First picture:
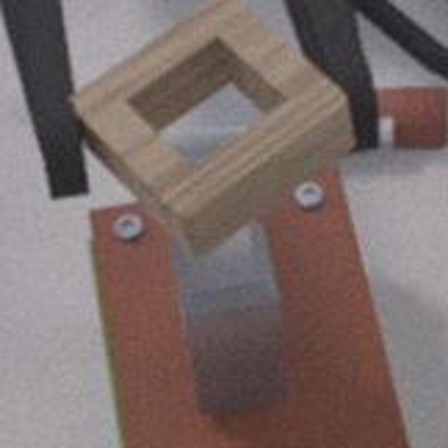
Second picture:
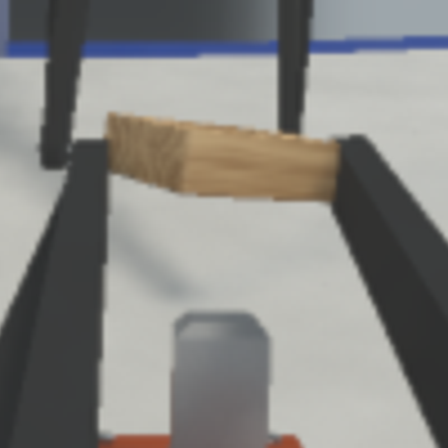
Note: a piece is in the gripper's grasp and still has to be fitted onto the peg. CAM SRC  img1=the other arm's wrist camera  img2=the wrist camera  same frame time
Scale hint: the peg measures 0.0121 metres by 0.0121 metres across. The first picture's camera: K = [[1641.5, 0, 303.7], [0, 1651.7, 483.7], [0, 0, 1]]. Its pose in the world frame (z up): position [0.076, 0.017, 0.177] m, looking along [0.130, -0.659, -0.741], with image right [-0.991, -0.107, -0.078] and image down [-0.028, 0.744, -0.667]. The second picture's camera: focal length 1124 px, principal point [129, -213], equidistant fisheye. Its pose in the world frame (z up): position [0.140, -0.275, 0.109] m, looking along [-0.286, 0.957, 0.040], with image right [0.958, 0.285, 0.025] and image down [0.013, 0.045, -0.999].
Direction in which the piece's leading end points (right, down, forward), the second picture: [-0.14, 0.96, -0.25]
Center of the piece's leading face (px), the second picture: [213, 187]
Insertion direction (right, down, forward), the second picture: [-0.02, 0.96, -0.29]

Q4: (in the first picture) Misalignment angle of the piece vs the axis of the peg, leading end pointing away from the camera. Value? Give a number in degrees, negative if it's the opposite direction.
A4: -2

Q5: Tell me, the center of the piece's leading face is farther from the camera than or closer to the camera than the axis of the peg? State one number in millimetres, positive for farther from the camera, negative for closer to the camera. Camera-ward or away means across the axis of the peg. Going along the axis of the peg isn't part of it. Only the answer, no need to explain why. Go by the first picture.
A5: 2.8

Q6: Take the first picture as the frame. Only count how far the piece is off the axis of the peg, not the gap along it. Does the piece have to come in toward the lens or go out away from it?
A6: in

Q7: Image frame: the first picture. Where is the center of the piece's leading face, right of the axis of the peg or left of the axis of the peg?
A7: Right

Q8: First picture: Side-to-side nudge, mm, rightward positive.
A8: -1.4 mm
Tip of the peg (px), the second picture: [220, 316]
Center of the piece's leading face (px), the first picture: [218, 146]
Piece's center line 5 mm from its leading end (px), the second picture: [218, 149]
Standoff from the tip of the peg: 17.9 mm
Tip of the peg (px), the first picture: [221, 259]

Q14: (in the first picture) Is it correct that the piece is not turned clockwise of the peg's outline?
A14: Yes

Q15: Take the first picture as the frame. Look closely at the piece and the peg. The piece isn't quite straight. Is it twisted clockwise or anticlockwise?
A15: anticlockwise
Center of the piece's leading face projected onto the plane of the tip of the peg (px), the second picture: [210, 319]
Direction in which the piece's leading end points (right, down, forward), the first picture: [0.15, 0.47, 0.87]
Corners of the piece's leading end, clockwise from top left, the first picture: [83, 146], [238, 38], [359, 146], [197, 263]

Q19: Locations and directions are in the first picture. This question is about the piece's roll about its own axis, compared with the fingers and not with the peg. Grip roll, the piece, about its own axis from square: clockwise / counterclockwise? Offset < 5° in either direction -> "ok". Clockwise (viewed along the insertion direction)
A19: Counterclockwise
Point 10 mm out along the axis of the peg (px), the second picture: [222, 243]

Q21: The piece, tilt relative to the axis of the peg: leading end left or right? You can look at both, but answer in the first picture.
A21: Right

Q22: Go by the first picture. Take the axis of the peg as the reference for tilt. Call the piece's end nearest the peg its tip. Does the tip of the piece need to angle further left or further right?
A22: Further left
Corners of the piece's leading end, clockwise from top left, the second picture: [96, 168], [240, 180], [337, 203], [180, 195]
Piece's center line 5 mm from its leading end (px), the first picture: [210, 117]
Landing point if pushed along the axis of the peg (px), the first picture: [230, 239]
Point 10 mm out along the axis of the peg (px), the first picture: [214, 209]

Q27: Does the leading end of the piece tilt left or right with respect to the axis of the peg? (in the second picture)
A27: Left
